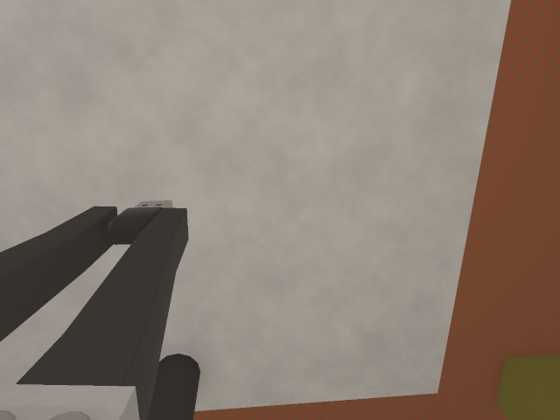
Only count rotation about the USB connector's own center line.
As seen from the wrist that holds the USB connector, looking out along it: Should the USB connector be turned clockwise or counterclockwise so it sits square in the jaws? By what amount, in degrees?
3.1 degrees clockwise
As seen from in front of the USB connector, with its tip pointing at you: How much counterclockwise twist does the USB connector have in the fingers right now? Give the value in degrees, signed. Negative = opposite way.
-3.1
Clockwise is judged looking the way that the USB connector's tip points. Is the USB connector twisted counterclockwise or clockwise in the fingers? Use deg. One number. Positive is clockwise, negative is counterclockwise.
-3.1
